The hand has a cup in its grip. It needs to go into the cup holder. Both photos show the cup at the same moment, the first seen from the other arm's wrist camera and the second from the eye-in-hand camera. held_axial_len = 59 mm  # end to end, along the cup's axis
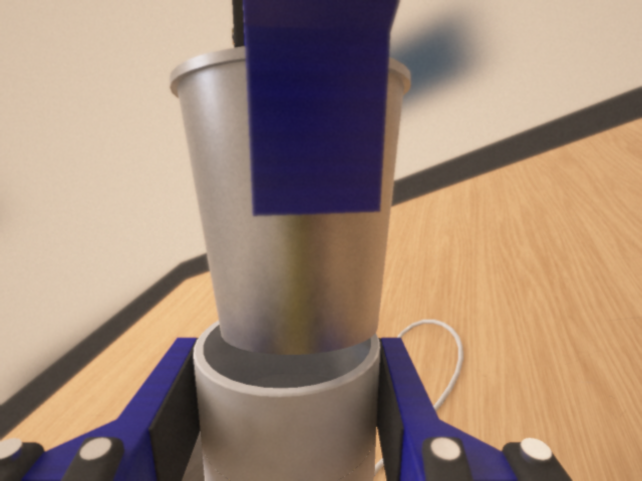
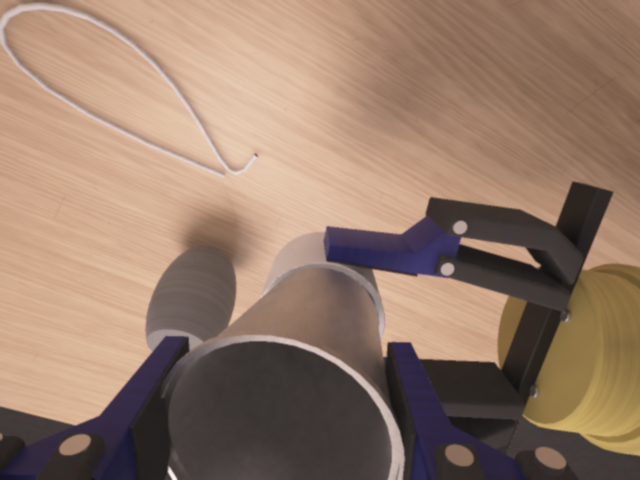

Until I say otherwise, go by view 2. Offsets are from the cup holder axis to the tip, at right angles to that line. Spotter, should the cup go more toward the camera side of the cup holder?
No

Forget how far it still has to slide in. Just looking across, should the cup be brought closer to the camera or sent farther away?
farther away

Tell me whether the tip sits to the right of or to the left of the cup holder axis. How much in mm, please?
0.0 mm

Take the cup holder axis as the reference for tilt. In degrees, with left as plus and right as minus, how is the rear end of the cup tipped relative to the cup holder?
+9°

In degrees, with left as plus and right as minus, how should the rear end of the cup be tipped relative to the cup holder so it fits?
-9°
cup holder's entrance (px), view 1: (288, 338)
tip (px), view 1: (300, 325)
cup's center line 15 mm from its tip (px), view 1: (298, 267)
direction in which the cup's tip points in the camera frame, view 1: [0.03, 0.99, 0.10]
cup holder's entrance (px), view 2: (320, 323)
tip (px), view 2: (320, 320)
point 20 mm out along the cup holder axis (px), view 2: (319, 354)
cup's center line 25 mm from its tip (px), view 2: (305, 360)
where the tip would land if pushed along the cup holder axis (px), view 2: (320, 315)
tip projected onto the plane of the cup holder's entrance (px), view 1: (300, 337)

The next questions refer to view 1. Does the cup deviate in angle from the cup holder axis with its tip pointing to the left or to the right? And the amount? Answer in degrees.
1° right
